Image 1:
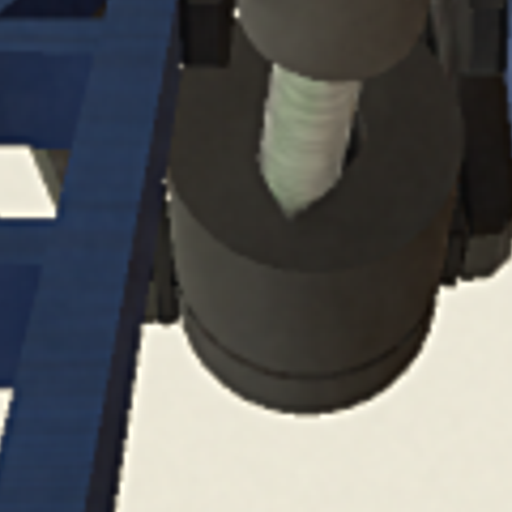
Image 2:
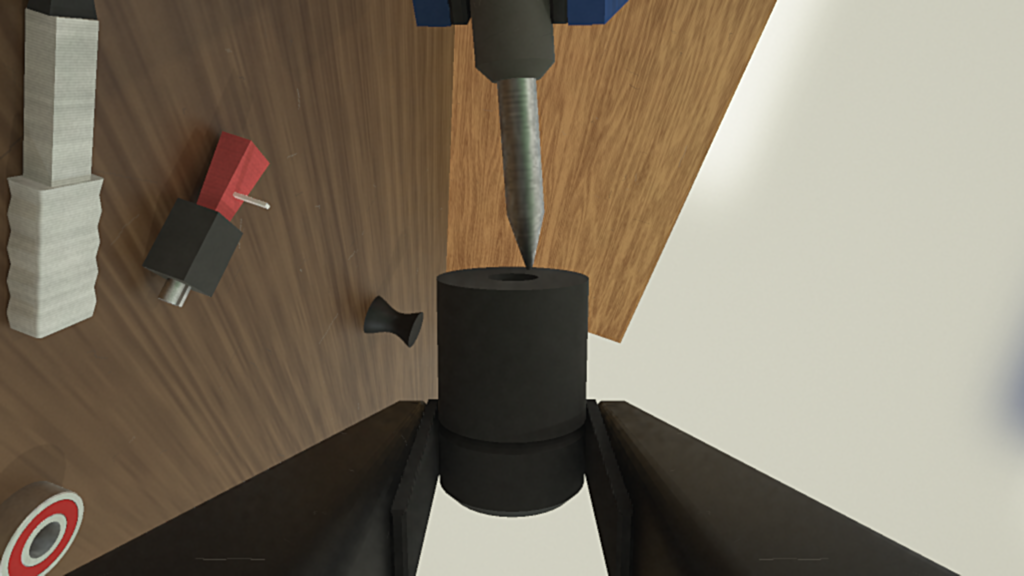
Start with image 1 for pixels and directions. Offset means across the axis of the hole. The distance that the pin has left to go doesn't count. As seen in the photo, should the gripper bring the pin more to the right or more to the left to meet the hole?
It should bring it more to the right.
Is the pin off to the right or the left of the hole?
It's off to the left.
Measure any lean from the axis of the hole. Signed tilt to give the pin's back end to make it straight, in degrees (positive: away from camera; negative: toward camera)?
-2°
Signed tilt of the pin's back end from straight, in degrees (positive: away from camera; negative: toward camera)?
+2°
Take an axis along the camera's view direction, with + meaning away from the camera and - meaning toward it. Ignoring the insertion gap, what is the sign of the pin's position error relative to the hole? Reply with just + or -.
-
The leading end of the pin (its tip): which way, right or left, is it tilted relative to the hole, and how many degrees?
Left, 4°
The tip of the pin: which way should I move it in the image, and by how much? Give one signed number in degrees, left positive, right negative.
-4°
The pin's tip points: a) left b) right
a
